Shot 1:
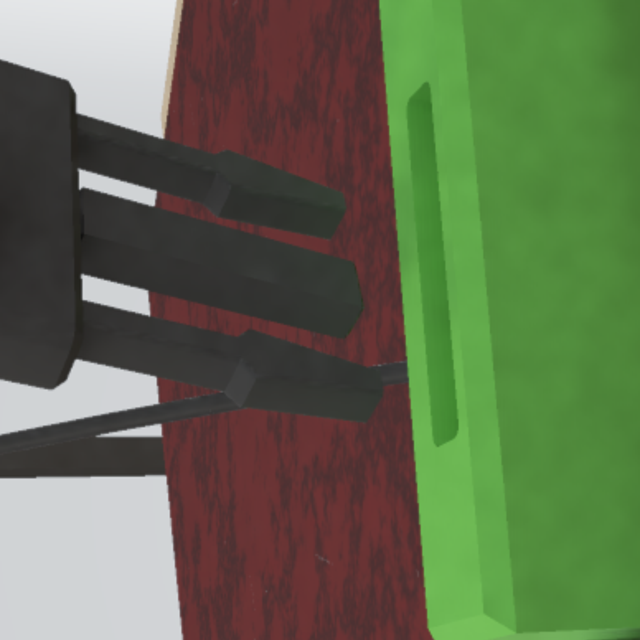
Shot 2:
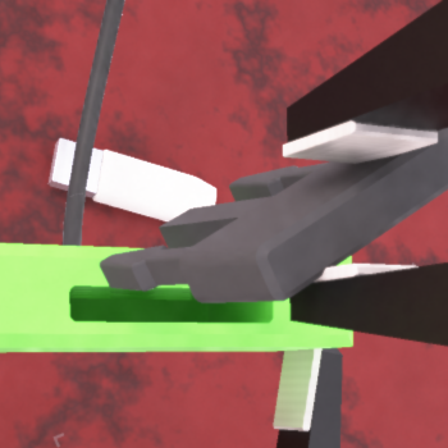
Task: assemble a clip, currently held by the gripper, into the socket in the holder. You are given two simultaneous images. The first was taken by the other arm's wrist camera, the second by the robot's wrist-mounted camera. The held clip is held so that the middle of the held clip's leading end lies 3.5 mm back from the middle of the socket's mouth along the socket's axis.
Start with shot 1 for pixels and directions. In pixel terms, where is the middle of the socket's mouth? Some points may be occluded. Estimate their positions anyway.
[431, 262]
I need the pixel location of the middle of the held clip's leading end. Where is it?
[353, 301]
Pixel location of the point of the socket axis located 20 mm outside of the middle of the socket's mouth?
[232, 246]
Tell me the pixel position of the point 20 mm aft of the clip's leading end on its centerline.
[164, 252]
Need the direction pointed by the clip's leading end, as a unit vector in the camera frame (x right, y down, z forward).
[0.85, 0.18, 0.49]
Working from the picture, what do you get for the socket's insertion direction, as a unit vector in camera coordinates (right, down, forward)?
[0.87, 0.00, 0.49]
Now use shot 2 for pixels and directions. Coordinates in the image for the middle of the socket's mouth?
[175, 305]
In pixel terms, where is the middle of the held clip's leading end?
[179, 230]
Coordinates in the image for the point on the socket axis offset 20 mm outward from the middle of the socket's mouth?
[223, 296]
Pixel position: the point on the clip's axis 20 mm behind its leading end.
[248, 222]
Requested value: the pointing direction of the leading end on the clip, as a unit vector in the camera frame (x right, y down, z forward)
[-0.59, -0.04, 0.81]
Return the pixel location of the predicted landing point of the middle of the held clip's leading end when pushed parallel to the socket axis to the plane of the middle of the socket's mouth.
[171, 233]
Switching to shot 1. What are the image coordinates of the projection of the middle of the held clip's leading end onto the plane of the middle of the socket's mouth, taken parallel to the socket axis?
[384, 303]
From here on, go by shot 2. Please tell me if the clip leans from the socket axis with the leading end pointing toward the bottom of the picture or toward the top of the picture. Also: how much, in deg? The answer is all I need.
5 degrees up
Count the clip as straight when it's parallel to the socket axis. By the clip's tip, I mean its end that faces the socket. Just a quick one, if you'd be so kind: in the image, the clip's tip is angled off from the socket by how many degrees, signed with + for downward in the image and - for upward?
-5°
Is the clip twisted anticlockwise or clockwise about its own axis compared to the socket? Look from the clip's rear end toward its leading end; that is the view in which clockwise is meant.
Anticlockwise
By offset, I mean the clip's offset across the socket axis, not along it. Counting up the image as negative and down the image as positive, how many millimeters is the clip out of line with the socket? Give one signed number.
-11.6 mm
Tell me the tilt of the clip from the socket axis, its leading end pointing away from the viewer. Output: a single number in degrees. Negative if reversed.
-9
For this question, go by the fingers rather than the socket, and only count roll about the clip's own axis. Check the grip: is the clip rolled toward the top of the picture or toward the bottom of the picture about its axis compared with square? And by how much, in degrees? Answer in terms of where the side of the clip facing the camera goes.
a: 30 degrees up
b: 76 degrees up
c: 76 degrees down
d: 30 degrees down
d
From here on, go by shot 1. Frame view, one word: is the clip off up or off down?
down
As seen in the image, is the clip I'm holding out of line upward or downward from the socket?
downward
